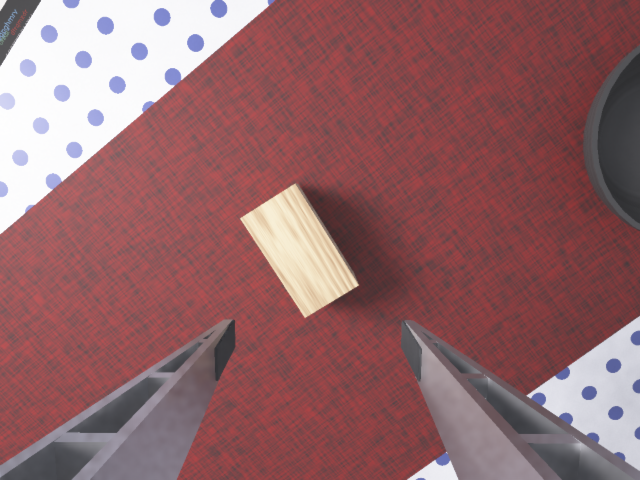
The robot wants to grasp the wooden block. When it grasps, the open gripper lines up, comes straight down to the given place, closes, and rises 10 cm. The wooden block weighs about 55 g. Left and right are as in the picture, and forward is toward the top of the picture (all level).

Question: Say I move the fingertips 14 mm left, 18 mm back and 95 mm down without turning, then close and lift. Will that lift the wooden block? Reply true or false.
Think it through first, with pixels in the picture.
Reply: Open fingertips: (243, 306) and (348, 306)
Their height above the table: 15 mm
Way in: clear.
The fingers overlap it by 20 mm from their tips.
They only catch its edge, so the first finger pushes it aside.
Answer: false
